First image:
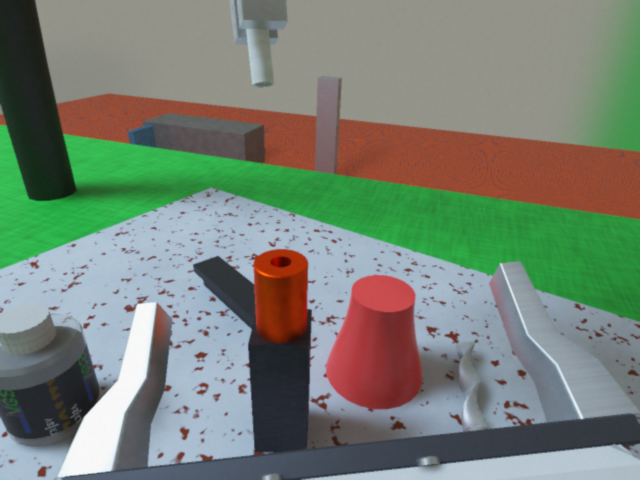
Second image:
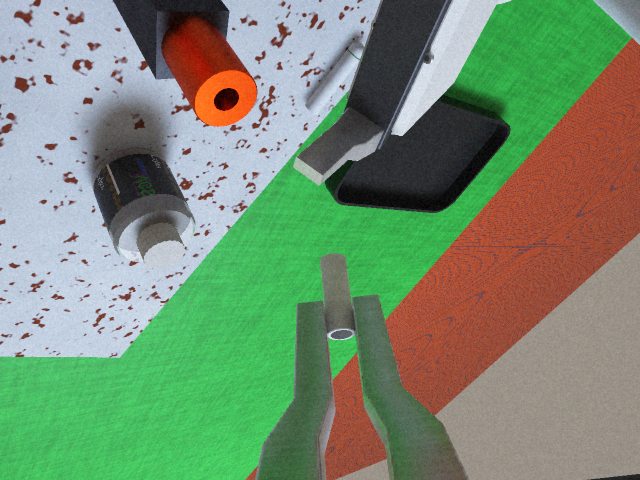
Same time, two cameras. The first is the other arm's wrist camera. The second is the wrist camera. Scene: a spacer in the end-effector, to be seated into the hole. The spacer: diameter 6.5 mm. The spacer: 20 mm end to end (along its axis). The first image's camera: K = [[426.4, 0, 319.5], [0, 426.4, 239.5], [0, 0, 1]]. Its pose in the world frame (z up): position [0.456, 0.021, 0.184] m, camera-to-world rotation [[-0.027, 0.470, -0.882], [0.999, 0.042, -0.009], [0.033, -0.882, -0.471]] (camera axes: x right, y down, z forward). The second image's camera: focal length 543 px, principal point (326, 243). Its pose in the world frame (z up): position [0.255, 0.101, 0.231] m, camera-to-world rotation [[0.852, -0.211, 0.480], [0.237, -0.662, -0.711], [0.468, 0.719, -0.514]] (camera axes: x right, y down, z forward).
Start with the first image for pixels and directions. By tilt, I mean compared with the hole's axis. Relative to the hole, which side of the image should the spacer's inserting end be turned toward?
Left
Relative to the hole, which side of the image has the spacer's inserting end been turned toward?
Right
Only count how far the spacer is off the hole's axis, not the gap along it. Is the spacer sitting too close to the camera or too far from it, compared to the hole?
Too close
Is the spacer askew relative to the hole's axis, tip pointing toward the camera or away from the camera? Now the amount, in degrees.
Toward, 22°
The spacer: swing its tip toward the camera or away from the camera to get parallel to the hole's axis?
Away
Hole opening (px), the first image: (281, 261)
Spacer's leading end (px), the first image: (263, 84)
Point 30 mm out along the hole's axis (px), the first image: (280, 187)
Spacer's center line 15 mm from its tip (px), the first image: (257, 32)
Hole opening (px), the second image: (226, 99)
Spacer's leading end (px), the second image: (332, 260)
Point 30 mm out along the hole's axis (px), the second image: (267, 163)
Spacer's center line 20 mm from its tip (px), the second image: (341, 333)
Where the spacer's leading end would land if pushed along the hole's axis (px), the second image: (236, 110)
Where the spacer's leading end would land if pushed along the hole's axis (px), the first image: (268, 266)
